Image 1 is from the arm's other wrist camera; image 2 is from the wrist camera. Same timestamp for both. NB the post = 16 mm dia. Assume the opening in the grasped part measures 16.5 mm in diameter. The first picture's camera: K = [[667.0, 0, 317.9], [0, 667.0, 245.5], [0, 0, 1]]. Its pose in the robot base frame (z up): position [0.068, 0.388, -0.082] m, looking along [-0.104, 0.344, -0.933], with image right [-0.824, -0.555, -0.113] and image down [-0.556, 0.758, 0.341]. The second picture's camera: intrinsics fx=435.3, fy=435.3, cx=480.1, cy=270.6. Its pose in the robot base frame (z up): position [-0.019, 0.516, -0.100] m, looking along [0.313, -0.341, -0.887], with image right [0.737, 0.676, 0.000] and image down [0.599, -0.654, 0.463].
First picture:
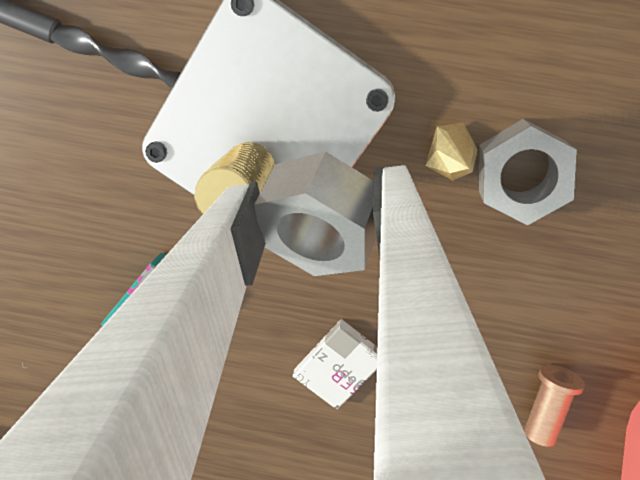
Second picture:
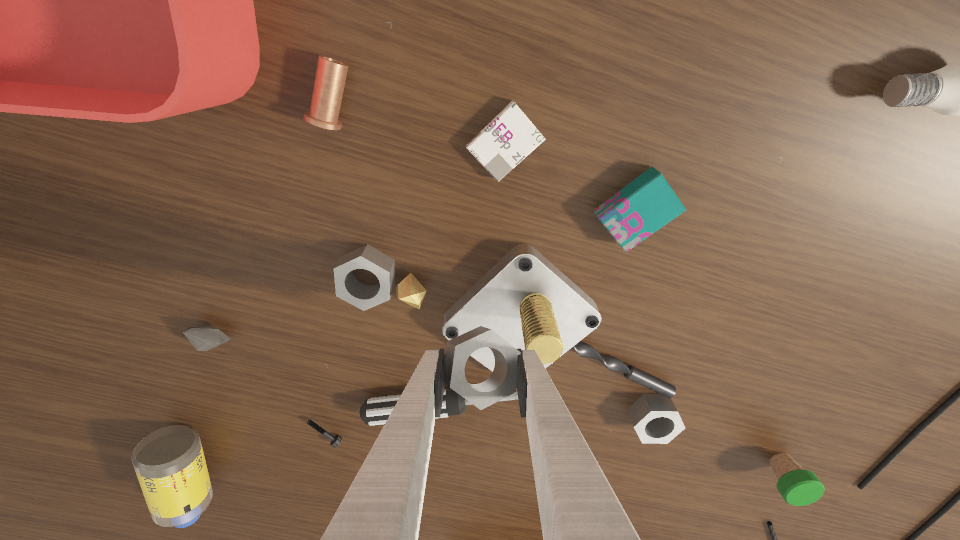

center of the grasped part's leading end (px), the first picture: (328, 195)
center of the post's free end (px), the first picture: (223, 196)
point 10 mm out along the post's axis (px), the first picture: (213, 208)
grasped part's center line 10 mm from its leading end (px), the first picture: (315, 226)
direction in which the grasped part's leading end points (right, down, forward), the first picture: [0.32, -0.75, 0.58]
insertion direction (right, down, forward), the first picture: [0.11, -0.34, 0.93]
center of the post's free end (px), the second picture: (544, 350)
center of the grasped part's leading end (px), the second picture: (475, 363)
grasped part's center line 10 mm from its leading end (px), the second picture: (483, 367)
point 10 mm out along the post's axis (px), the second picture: (547, 366)
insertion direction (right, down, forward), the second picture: [0.00, -0.46, 0.89]
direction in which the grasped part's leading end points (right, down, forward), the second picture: [-0.30, 0.03, 0.95]
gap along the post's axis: 8.8 mm
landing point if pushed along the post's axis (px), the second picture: (475, 349)
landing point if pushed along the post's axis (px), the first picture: (332, 186)

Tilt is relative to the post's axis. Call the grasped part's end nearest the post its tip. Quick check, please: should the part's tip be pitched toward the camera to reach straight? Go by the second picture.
Yes

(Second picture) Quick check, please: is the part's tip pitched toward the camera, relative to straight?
No

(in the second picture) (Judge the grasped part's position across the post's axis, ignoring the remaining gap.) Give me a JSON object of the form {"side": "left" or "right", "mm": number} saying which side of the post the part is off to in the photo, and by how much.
{"side": "left", "mm": 28.3}

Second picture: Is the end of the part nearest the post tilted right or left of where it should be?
left

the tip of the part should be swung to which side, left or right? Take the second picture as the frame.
right

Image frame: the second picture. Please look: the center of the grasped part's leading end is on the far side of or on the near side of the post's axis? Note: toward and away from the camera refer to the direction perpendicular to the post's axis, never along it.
near side

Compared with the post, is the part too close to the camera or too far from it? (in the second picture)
Too close
